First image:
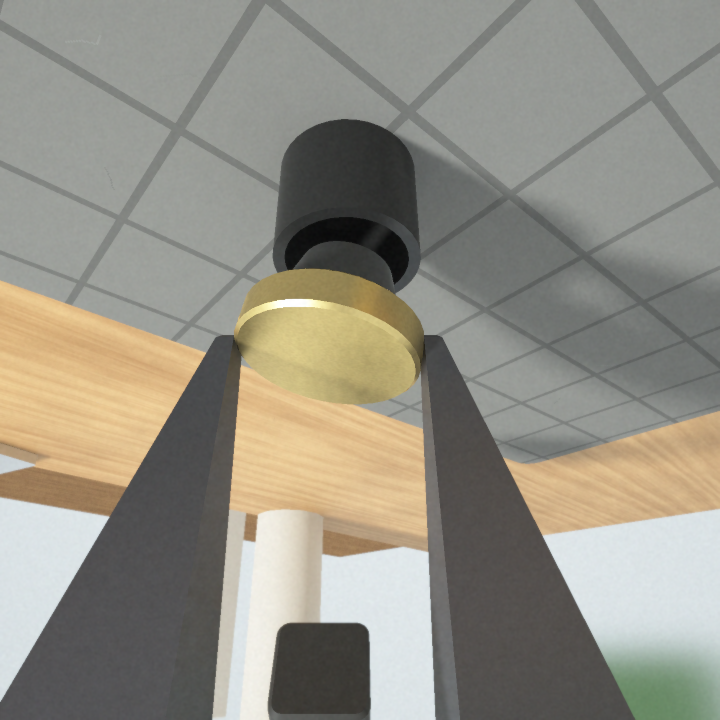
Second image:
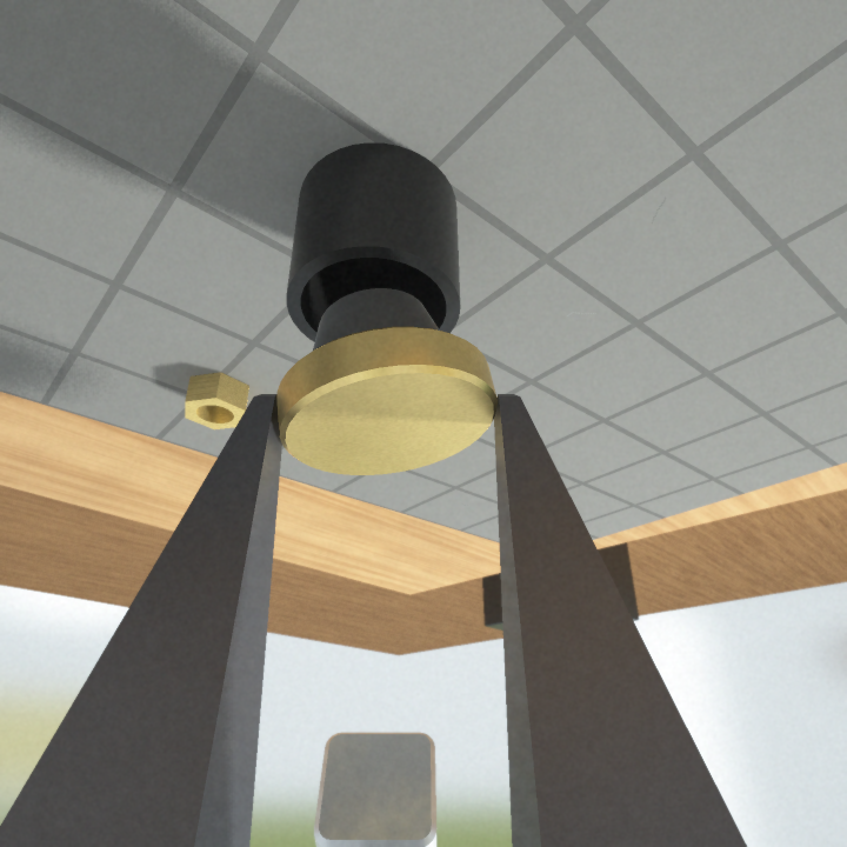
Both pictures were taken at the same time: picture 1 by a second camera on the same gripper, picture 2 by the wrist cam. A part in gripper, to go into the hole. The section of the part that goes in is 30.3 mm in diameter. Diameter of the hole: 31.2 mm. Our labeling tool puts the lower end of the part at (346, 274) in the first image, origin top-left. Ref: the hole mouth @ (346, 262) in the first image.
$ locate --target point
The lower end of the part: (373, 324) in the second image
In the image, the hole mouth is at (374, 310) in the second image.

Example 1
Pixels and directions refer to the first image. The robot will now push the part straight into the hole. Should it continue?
No. Swing the part's back end 10 deg right, pivoting on its leading end. Then guide it straight in.
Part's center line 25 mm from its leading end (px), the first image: (326, 359)
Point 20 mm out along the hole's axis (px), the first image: (345, 329)
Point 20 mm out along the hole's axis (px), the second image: (370, 388)
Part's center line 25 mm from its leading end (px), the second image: (391, 427)
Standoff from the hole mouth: 4 mm
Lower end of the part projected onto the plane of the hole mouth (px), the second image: (374, 310)
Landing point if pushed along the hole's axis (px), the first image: (346, 261)
